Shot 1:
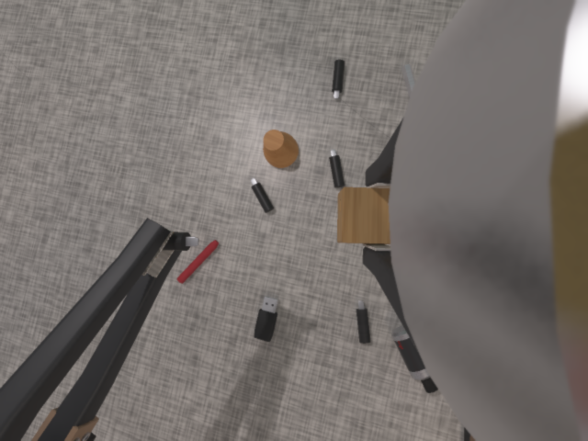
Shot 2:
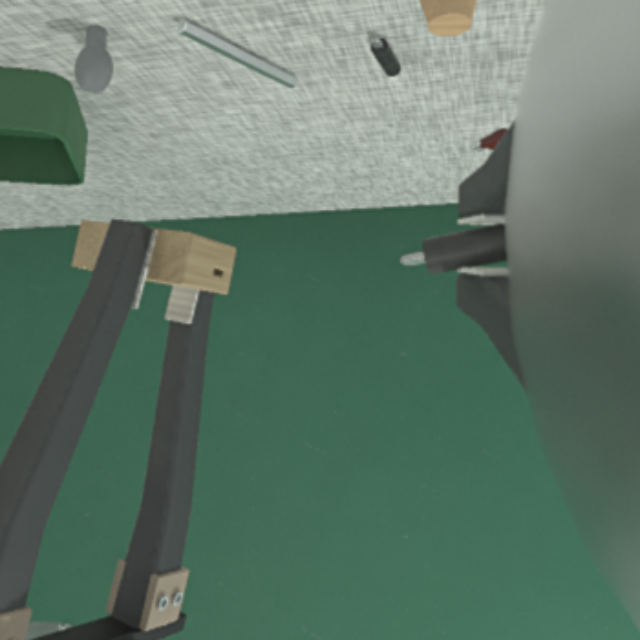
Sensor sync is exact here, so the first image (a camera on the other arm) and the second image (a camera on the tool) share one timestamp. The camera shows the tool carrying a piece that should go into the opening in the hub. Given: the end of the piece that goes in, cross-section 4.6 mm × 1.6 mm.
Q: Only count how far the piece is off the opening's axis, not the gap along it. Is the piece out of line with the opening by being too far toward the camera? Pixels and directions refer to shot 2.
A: Yes
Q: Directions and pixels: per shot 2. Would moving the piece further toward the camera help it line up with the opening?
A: No
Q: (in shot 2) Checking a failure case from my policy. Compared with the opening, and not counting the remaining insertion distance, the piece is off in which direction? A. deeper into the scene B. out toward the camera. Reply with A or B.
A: B
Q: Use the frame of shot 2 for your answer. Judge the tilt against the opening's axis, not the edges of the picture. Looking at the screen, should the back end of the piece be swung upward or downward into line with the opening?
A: downward
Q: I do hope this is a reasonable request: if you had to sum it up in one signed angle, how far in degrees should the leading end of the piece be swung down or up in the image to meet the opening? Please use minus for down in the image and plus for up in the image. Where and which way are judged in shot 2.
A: +17°
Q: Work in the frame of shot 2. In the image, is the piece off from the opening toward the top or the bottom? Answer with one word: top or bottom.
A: top
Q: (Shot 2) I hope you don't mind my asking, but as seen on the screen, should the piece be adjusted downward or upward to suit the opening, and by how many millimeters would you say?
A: Downward, 10.1 mm
